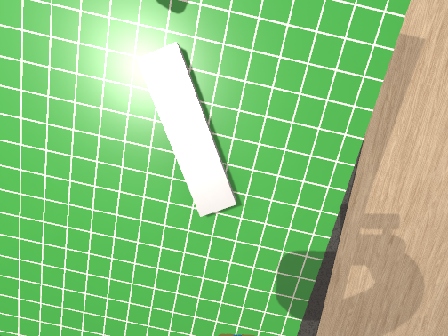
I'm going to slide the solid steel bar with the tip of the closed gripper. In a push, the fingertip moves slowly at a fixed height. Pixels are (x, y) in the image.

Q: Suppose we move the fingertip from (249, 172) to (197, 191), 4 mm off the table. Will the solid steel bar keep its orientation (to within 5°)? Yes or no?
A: No

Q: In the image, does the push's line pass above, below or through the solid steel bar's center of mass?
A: Below it

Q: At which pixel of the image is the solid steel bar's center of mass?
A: (190, 136)

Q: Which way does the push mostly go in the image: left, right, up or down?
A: left
